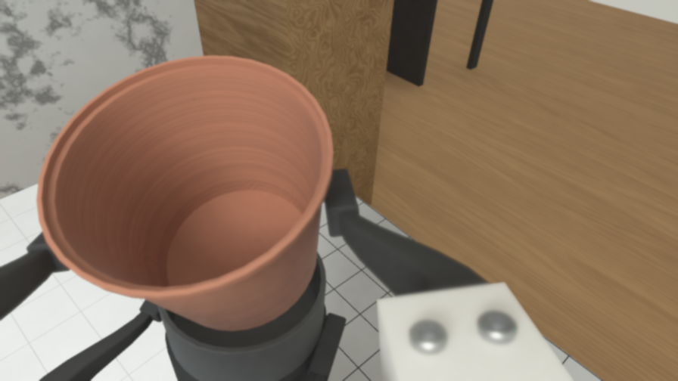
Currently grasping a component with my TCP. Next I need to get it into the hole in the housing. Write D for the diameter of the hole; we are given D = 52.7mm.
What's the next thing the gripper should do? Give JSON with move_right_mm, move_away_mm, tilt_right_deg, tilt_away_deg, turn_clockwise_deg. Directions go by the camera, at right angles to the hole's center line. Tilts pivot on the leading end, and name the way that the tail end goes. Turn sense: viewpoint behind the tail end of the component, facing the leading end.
{"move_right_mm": 0.0, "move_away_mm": 0.1, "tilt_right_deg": 10, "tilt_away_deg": 17, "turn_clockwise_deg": 0}
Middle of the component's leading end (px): [241, 253]
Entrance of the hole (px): [244, 276]
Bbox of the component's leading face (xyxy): [165, 189, 316, 330]
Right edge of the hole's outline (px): [319, 265]
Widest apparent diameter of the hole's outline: 160 px
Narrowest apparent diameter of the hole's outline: 122 px
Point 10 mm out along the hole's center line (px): [241, 257]
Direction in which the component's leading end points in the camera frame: [0.03, 0.52, 0.85]
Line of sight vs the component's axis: 27.1°
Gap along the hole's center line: 12.0 mm
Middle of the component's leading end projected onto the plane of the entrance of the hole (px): [243, 277]
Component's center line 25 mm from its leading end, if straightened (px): [235, 195]
